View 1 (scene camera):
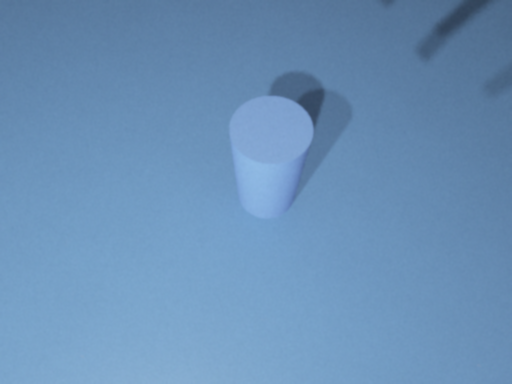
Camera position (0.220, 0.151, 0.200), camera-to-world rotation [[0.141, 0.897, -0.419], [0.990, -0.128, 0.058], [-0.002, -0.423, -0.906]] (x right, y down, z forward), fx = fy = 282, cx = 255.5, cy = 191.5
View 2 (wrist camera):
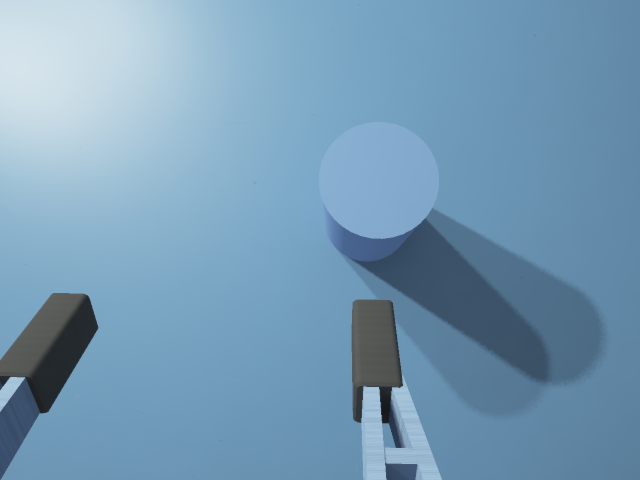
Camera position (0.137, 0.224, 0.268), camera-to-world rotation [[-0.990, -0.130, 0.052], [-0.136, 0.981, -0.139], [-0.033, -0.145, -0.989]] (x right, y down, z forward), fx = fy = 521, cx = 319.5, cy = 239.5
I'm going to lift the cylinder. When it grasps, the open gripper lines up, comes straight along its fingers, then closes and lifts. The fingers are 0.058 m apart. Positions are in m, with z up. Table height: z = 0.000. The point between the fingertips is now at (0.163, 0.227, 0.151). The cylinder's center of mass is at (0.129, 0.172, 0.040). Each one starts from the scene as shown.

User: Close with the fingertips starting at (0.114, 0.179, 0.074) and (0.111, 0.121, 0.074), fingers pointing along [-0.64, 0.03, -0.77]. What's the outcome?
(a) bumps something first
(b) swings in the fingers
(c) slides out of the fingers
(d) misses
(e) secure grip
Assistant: a

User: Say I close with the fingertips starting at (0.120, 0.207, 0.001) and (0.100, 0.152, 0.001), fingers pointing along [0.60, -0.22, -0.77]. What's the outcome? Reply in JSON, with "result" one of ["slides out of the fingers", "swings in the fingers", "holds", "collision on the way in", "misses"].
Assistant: {"result": "collision on the way in"}

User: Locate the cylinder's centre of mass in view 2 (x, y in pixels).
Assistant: (371, 202)

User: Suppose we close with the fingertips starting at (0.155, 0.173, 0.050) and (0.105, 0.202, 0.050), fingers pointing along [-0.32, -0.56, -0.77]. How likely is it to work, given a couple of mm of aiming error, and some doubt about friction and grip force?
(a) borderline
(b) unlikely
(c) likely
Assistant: a

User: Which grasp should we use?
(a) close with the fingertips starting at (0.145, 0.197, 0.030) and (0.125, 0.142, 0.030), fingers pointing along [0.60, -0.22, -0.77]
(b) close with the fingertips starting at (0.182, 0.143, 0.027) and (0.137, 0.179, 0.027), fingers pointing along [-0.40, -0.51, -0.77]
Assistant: (a)

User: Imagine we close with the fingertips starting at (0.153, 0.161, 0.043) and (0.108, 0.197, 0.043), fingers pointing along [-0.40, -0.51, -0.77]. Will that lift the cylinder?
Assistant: Yes
